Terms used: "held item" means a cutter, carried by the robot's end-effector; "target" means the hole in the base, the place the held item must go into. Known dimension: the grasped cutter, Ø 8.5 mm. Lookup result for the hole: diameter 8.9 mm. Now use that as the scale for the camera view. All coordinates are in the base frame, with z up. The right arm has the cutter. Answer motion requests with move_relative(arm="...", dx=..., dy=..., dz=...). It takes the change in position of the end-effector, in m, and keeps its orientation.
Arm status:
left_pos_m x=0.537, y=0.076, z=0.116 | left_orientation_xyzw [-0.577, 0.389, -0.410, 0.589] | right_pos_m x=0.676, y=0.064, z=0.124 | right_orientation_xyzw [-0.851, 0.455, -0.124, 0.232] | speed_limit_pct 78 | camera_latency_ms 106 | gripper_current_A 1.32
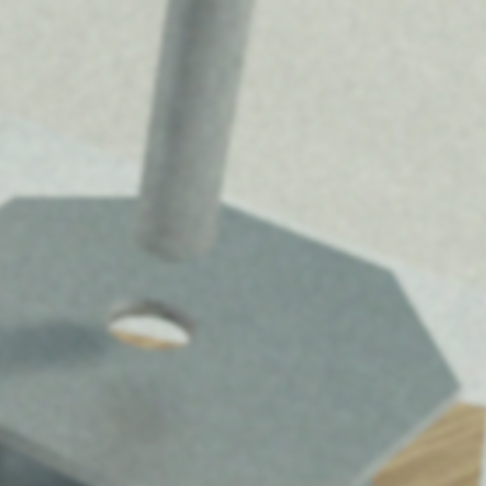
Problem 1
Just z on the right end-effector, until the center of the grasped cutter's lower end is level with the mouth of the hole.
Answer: move_relative(arm="right", dx=0.000, dy=0.000, dz=-0.011)
